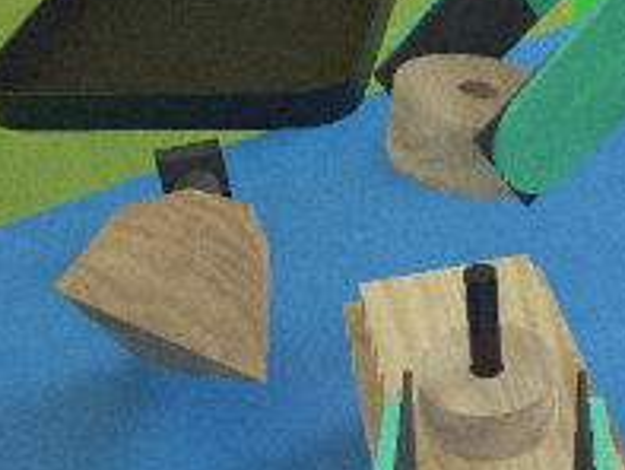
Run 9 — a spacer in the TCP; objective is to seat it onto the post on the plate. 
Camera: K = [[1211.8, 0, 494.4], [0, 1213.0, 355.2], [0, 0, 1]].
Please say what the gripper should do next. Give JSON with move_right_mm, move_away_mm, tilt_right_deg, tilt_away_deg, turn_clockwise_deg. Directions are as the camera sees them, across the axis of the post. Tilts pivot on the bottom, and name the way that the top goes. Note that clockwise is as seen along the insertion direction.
{"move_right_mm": 0.6, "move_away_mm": 3.5, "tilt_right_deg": -12, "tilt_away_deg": -3, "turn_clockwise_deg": 0}
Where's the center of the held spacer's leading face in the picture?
[468, 157]
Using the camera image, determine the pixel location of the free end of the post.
[480, 272]
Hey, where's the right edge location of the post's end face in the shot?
[496, 271]
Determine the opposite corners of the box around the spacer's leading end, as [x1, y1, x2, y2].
[385, 119, 548, 199]
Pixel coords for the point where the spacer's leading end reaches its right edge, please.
[549, 167]
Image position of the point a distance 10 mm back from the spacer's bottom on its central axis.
[476, 110]
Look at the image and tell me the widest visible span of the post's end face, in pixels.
34 px
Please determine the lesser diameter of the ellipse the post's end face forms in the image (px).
20 px
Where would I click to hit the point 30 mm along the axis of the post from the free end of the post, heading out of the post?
[470, 147]
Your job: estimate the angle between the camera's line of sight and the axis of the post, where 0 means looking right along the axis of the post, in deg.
54.2°
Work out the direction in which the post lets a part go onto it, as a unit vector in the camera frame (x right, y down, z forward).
[0.05, 0.77, 0.64]
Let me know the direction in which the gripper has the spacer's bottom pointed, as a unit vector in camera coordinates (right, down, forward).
[-0.16, 0.79, 0.58]
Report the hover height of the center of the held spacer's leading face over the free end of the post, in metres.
0.030 m
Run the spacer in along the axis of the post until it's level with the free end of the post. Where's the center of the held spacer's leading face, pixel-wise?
[477, 282]
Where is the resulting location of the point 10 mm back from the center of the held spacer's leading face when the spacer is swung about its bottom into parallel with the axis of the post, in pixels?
[464, 111]
